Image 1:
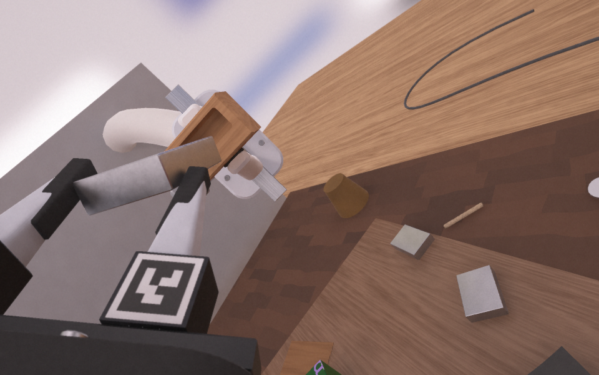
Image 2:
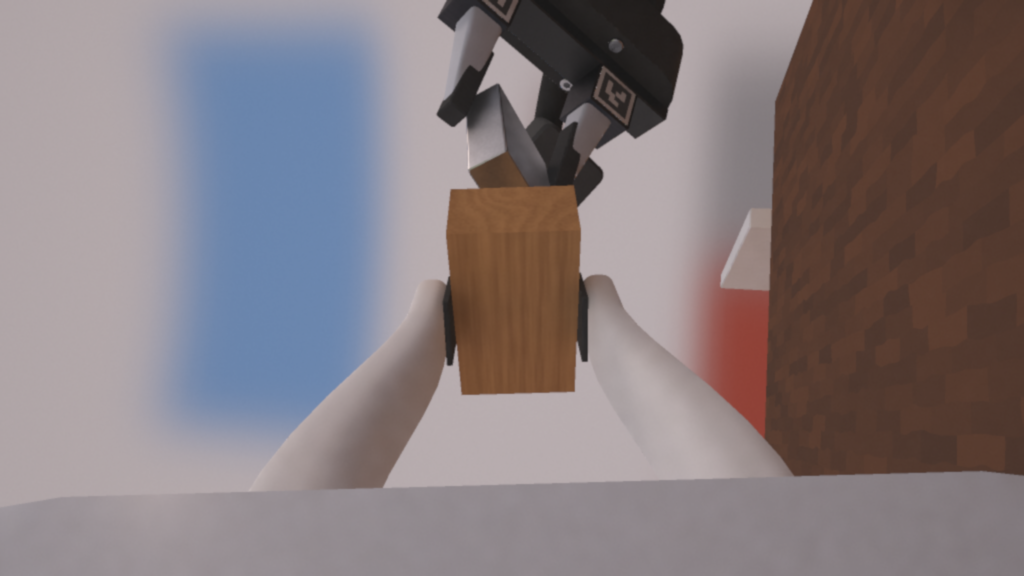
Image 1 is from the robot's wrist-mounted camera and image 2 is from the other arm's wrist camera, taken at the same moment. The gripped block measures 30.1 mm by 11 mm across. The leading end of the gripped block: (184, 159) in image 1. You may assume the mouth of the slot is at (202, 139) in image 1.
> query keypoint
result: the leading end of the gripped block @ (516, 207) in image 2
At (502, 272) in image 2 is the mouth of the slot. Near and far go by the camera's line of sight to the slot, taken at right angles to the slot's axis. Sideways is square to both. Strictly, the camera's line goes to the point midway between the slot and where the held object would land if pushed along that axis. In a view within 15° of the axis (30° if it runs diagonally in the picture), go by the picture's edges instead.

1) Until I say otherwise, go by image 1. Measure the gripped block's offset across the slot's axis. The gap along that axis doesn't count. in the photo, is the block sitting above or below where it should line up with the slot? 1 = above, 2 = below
2
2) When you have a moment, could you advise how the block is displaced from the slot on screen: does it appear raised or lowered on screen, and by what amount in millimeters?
Lowered, 4 mm
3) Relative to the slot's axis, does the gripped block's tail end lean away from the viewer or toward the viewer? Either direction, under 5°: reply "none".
none
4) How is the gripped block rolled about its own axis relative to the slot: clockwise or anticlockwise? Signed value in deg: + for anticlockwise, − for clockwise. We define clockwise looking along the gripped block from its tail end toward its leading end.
-27
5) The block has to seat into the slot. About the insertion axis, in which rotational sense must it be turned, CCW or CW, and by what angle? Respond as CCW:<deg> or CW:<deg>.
CCW:27
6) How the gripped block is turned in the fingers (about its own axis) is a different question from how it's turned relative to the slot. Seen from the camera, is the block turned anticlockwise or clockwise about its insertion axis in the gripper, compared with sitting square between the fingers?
Anticlockwise
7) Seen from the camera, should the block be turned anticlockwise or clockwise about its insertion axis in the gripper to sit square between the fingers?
Clockwise
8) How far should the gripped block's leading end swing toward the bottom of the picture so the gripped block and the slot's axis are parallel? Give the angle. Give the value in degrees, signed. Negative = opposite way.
-3
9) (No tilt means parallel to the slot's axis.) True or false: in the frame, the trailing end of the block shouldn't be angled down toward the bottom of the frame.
False
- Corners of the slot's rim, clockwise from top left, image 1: (213, 106), (233, 125), (192, 170), (172, 152)
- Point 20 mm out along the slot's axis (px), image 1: (185, 147)
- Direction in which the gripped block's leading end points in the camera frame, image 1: [0.12, -0.28, 0.95]
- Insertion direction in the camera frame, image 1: [0.08, -0.31, 0.95]
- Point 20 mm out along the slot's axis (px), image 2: (502, 223)
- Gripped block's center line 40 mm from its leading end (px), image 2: (507, 135)
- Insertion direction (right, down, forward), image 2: [0.01, 0.61, -0.79]
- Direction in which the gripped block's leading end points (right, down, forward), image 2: [0.06, 0.61, -0.79]
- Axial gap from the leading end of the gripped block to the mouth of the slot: 25 mm
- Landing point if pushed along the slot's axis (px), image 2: (518, 265)
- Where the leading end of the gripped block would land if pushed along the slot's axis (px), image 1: (205, 147)
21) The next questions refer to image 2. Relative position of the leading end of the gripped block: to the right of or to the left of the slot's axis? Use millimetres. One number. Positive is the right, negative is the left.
4
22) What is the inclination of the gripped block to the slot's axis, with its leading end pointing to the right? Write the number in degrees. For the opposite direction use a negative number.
3
